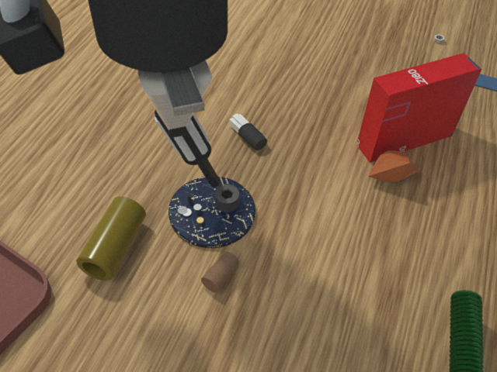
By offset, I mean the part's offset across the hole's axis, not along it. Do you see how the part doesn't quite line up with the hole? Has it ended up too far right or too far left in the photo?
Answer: It's ended up too far left.

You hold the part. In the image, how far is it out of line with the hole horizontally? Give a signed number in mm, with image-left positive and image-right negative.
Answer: +8.7 mm

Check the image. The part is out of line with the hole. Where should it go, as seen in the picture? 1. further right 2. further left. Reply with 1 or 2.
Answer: 1

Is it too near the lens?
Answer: No

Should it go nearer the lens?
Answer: Yes

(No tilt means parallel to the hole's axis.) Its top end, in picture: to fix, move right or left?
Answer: right

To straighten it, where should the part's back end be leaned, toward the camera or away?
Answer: It should be leaned away from the camera.

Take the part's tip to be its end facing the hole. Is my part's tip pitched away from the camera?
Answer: Yes.
